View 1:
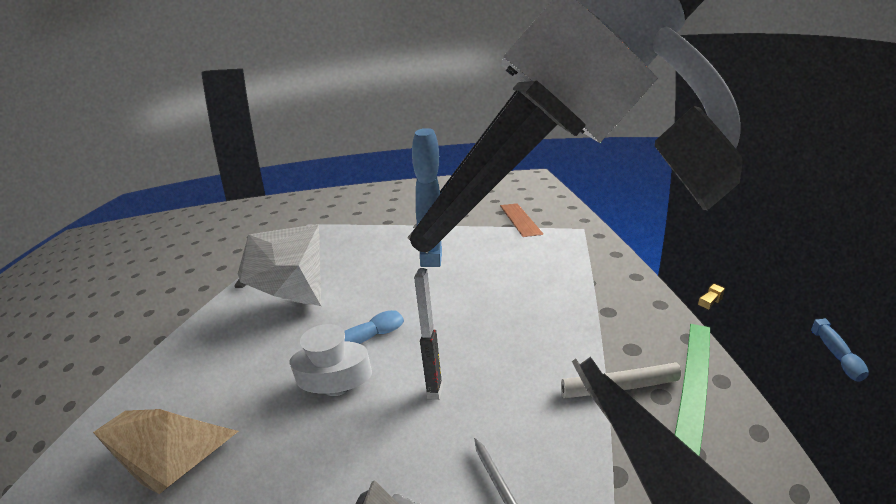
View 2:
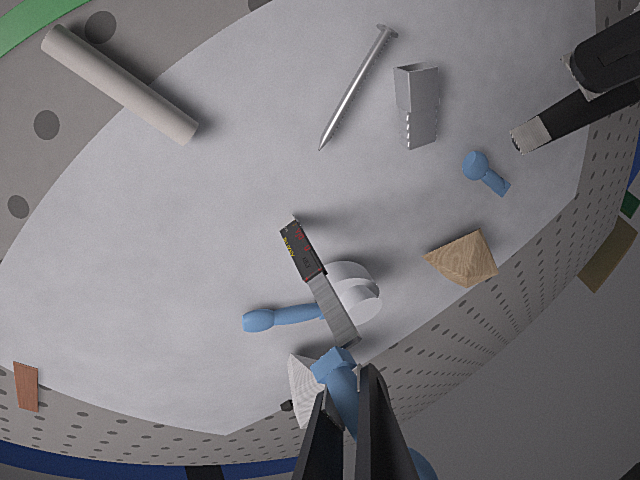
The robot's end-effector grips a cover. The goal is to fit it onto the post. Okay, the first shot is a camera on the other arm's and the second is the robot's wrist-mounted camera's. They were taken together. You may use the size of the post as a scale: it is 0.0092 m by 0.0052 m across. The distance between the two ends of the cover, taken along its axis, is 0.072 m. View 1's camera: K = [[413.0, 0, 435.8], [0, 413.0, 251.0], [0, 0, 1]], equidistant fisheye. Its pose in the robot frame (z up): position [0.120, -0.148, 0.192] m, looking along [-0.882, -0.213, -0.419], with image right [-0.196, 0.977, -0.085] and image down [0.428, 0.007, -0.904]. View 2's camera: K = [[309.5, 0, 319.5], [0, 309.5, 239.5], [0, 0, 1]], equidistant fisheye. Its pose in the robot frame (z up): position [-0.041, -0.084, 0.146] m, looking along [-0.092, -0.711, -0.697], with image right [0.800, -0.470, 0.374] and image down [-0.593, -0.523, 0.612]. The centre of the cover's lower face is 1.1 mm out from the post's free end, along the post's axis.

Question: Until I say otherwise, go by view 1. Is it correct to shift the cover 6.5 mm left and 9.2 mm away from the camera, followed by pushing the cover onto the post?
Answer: No. That move goes the wrong way. Tilt the cover's rear end 2° left and 5° away from the camera, pivoting on its leading end. Twist it 7° clockwise, as seen from its rear end. Shift the cover 6.5 mm left and 9.2 mm towards the camera. Then guide it straight on.
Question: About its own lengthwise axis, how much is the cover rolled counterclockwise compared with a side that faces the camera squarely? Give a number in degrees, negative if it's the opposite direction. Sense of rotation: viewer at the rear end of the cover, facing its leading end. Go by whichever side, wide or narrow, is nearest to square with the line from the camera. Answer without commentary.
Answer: -6
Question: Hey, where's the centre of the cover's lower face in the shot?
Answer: (431, 260)
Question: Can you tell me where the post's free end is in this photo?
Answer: (420, 271)
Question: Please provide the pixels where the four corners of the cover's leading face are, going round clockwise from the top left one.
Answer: (422, 253), (442, 253), (440, 267), (420, 267)
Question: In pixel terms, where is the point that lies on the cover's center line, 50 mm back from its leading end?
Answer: (426, 173)
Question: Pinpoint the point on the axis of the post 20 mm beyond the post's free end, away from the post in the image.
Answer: (416, 236)
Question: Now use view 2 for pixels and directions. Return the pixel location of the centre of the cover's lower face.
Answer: (329, 358)
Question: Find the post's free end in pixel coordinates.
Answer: (352, 345)
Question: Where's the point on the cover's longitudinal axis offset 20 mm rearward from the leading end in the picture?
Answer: (350, 397)
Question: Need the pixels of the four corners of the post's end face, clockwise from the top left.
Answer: (344, 348), (357, 340), (359, 342), (347, 350)
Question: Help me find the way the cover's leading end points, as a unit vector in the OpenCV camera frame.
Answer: [-0.40, -0.54, 0.74]
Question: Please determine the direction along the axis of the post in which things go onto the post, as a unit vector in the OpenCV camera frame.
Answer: [-0.37, -0.61, 0.70]
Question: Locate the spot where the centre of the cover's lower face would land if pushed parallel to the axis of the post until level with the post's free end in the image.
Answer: (328, 356)
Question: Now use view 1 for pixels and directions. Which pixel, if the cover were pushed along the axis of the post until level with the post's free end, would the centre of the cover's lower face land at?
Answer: (431, 262)
